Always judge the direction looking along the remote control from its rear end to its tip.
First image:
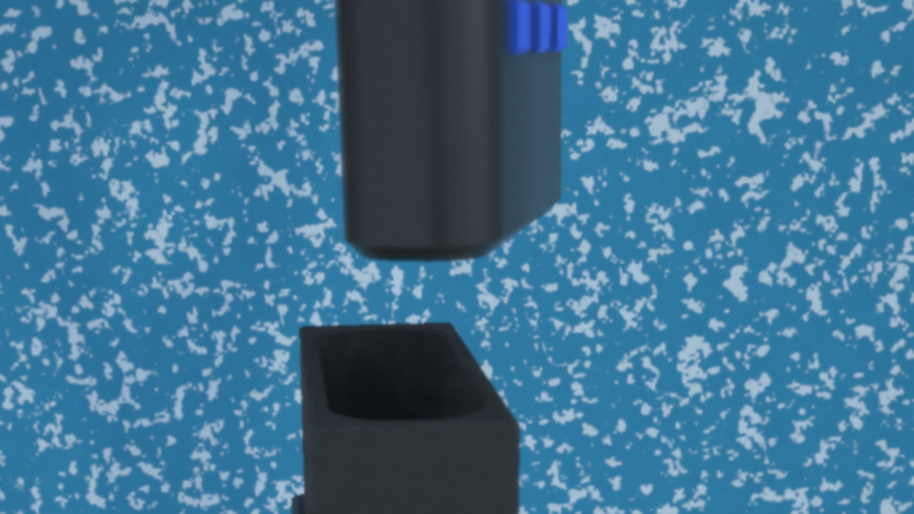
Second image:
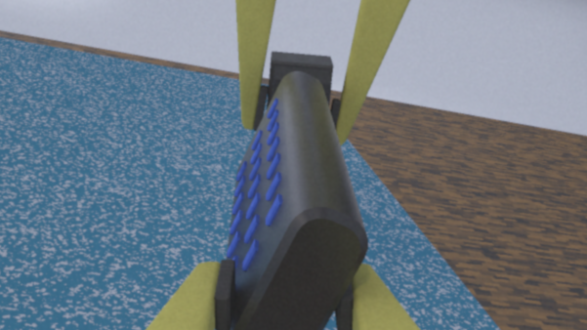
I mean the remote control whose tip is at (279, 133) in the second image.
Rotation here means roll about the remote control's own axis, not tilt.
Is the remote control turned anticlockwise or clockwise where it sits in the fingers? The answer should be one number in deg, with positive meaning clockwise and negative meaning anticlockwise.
26
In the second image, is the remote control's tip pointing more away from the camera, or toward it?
Away
